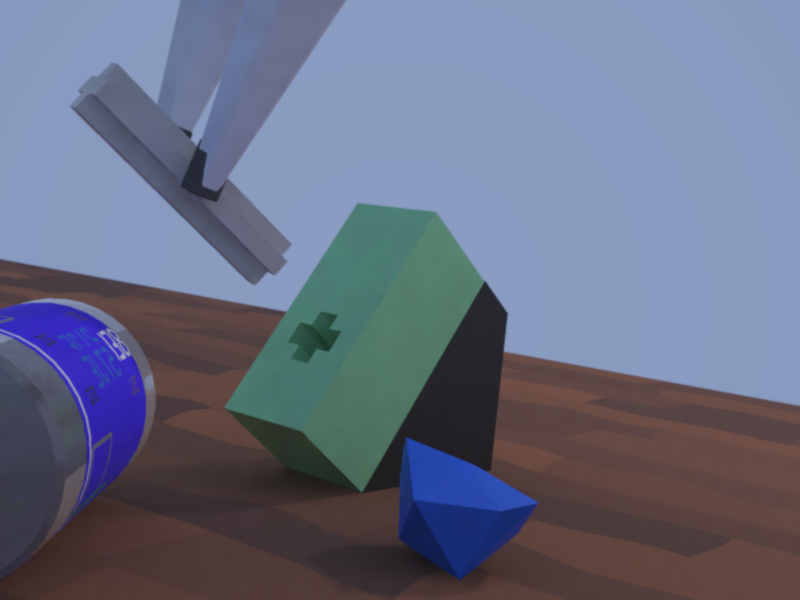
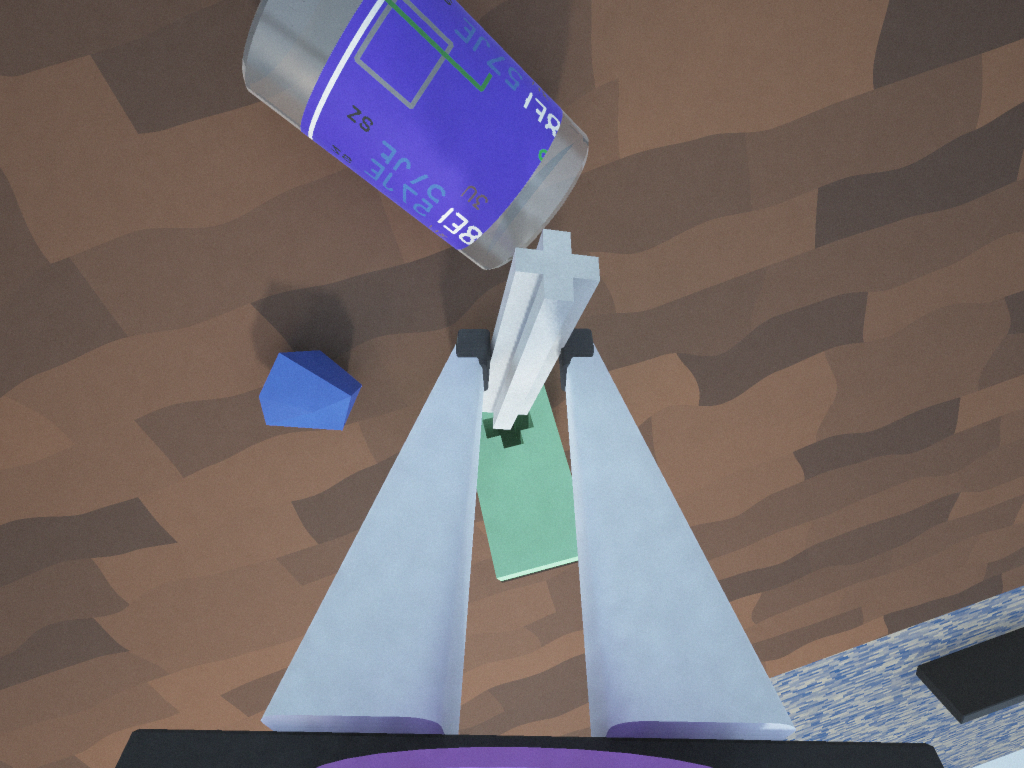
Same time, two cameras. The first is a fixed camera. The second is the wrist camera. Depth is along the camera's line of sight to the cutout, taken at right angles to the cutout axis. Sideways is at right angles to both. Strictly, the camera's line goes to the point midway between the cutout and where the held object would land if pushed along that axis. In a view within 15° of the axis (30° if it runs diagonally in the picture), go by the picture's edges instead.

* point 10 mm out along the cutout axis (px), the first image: [300, 320]
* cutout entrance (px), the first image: [314, 336]
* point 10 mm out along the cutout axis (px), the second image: [507, 416]
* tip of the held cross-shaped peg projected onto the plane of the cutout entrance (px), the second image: [505, 434]

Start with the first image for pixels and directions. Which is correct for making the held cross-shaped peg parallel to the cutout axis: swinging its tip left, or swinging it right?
left

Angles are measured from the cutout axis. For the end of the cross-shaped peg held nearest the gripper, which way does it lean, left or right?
left
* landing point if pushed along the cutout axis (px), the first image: [325, 326]

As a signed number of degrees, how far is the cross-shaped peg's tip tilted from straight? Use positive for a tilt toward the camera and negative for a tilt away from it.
+10°

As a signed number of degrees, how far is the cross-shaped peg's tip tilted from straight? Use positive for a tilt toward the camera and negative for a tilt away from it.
+10°
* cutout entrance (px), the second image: [508, 423]
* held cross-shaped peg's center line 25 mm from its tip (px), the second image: [513, 377]
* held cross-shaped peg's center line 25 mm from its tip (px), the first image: [222, 215]

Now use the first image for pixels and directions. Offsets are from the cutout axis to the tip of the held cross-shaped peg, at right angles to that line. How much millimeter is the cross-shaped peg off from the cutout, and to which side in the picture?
6 mm to the right

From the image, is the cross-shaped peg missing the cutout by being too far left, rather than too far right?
No
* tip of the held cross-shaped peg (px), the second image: [502, 405]

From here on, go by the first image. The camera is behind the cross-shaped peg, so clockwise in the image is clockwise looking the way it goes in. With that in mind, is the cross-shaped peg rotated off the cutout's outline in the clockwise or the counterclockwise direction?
It's rotated off in the clockwise direction.

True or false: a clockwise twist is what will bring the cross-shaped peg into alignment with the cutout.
False
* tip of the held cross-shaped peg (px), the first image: [269, 263]

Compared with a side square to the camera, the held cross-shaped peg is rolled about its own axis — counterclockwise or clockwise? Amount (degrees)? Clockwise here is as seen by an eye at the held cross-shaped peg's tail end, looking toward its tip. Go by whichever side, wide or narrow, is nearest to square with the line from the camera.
9 degrees counterclockwise

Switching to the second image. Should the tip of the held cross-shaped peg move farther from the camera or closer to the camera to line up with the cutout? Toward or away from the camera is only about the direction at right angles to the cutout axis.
farther

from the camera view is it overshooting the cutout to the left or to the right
to the left
